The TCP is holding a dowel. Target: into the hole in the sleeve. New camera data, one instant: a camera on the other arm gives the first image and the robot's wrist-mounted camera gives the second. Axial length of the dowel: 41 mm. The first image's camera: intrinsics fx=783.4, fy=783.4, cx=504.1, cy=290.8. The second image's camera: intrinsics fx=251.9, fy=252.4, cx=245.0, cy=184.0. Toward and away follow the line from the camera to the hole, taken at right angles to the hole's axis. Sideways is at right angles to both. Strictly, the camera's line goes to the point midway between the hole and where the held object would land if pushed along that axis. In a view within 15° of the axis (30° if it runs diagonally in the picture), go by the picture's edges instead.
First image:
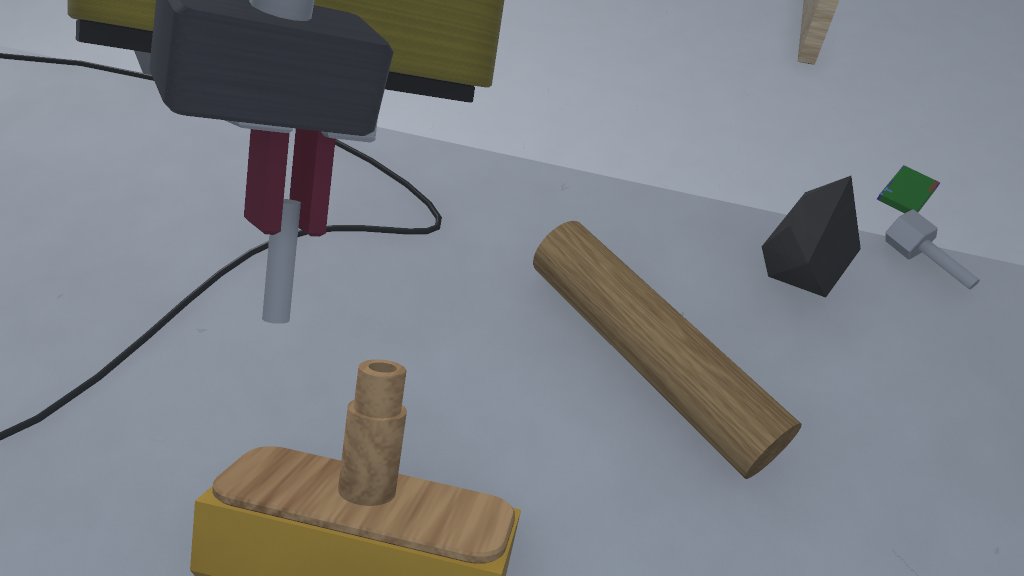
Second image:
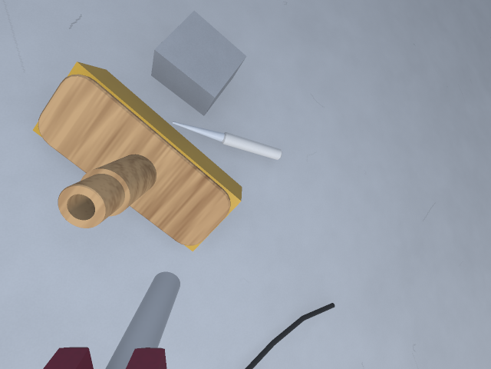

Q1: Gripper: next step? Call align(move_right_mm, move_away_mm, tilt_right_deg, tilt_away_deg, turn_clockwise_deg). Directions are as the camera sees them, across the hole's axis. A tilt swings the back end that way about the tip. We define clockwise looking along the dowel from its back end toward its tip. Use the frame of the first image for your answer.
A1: align(37.5, -9.5, 0, 0, 0)
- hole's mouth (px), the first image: (382, 367)
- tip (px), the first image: (275, 319)
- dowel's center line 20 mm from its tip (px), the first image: (281, 263)
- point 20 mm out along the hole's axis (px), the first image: (389, 312)
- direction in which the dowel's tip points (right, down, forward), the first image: [-0.15, 0.96, 0.23]
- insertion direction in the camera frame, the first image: [-0.16, 0.96, 0.23]
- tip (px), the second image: (166, 283)
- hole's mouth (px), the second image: (81, 207)
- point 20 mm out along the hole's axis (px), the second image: (35, 235)
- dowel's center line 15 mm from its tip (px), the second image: (150, 319)
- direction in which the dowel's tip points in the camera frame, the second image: [0.00, -0.29, 0.96]
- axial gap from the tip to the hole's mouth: 10.5 mm
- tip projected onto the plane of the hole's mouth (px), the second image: (175, 264)
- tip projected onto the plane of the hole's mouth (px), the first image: (273, 348)
